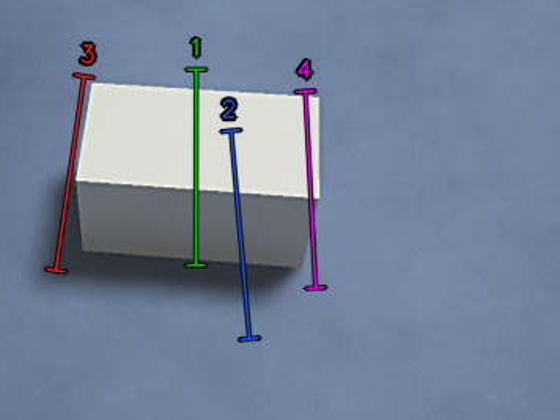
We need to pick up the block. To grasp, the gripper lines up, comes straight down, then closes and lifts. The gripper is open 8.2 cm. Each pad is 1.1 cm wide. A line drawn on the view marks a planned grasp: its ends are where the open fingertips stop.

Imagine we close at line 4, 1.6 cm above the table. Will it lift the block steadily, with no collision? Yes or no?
Yes
